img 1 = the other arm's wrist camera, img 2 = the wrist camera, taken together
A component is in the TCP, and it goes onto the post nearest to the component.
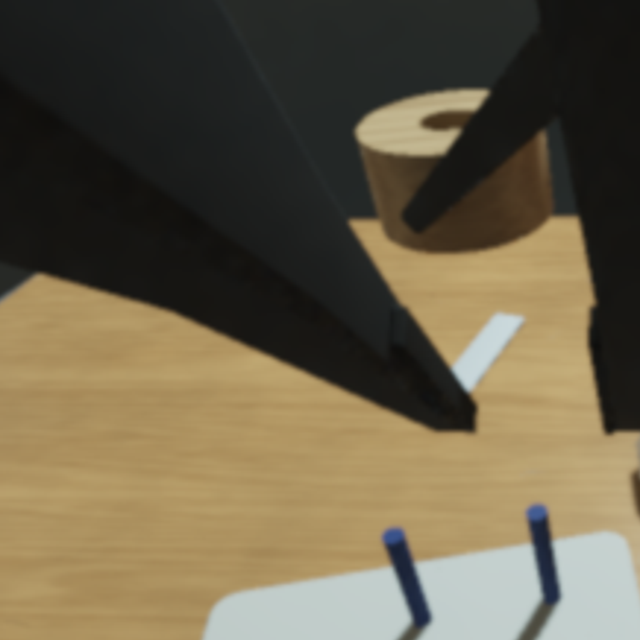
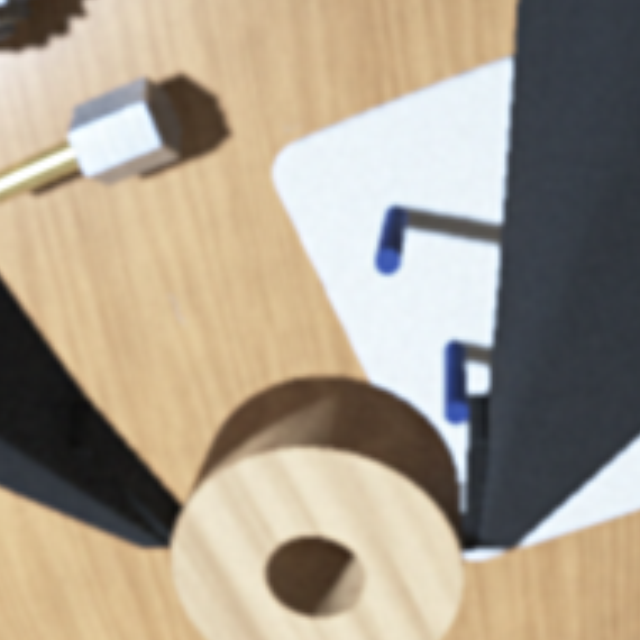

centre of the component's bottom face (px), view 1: (468, 215)
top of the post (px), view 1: (536, 511)
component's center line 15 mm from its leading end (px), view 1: (455, 145)
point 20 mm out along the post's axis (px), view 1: (527, 458)
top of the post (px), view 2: (387, 262)
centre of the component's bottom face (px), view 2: (331, 492)
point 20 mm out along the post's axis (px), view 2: (381, 294)
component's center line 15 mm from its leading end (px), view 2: (319, 554)
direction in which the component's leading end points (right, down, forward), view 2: [0.01, -0.56, 0.83]
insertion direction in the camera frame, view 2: [0.01, -0.56, 0.83]
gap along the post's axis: 86 mm
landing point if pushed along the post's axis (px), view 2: (372, 284)
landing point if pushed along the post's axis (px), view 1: (523, 501)
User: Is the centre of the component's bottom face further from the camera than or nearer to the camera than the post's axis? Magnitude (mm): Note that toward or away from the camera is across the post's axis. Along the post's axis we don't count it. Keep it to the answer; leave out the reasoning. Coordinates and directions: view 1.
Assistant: further, 5 mm
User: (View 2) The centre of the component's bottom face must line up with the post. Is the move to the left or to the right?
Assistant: right
